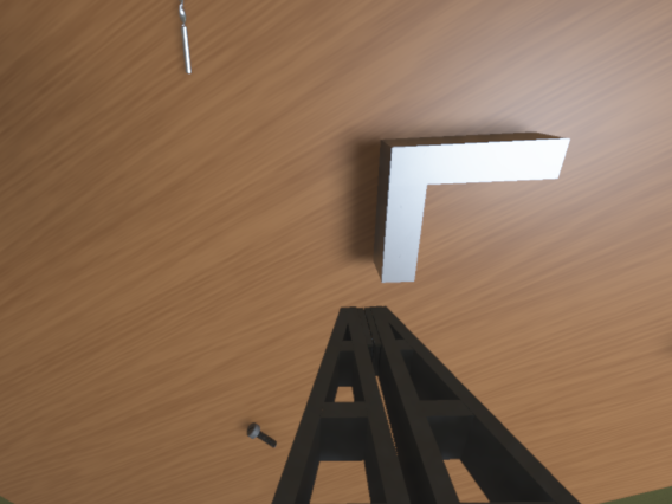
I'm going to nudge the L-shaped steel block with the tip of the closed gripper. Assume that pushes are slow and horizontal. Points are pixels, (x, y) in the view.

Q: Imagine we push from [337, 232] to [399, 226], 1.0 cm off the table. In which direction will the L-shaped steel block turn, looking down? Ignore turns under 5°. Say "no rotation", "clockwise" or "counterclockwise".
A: counterclockwise
